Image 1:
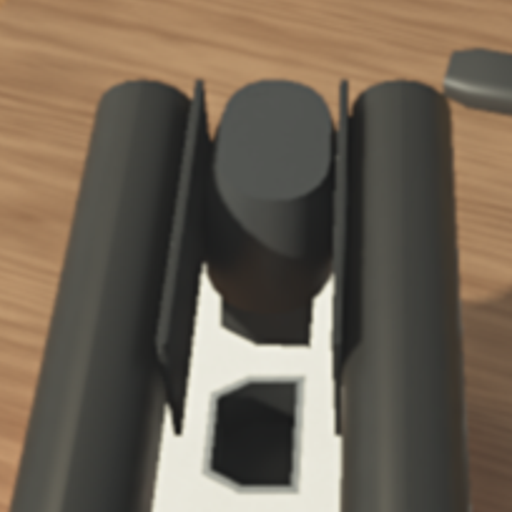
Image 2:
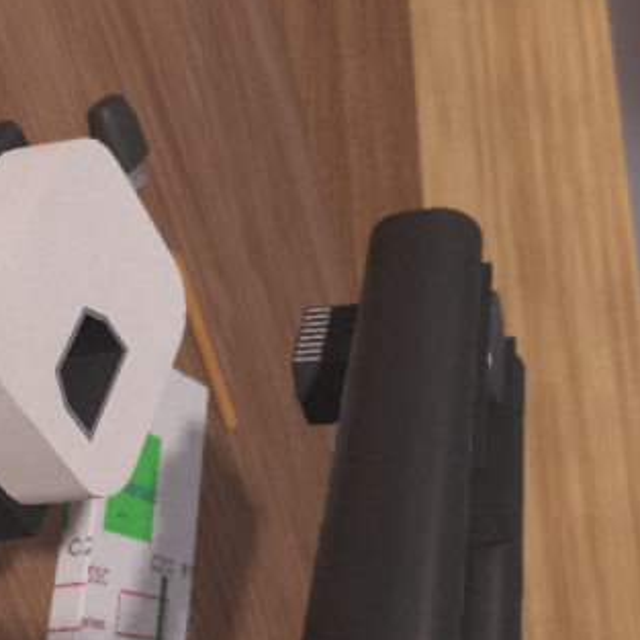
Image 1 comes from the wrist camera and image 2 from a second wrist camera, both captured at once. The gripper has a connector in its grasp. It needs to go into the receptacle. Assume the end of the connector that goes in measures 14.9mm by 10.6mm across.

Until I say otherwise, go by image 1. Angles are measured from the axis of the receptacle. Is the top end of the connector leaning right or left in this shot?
Right.
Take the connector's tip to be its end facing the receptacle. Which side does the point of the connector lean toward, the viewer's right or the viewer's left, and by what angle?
The viewer's left, 5°
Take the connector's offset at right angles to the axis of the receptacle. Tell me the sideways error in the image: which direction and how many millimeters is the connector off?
Right, 4 mm
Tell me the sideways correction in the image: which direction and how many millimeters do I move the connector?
Left, 4 mm
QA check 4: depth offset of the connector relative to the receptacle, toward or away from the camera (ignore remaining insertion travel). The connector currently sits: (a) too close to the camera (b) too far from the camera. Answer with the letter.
a
